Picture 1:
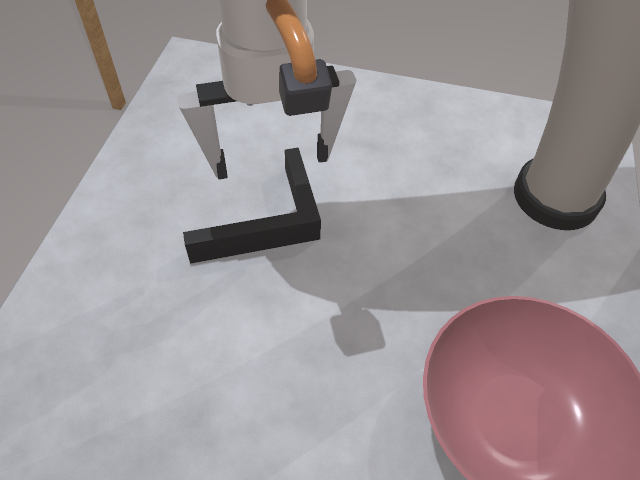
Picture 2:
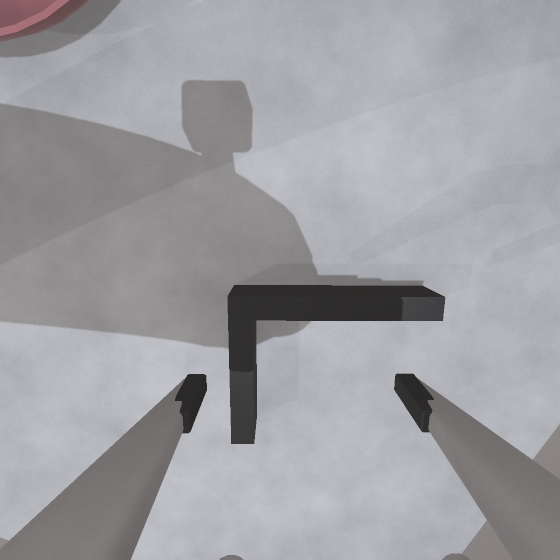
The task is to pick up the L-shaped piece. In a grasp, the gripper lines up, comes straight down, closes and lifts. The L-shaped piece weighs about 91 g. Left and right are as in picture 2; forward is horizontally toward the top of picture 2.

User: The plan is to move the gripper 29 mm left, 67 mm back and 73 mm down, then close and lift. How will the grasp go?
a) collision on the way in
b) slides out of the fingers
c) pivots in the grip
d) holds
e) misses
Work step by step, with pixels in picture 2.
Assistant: Open fingertips: [190, 419] and [308, 418]
Their height above the table: 18 mm
Way in: clear.
The fingers overlap it by 14 mm from their tips.
Width at the pads: 14 mm
Once gripped, the pads press on it head-on.
Weight: about 91 g
Center of mass: [296, 330], 72 mm horizontally from the middle of where it's gripped
The pads can hold that.
Answer: d

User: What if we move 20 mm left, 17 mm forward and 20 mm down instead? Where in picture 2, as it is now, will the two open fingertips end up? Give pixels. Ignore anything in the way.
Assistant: [172, 328] and [342, 328]

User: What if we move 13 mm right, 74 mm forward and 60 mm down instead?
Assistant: [246, 209] and [390, 209]
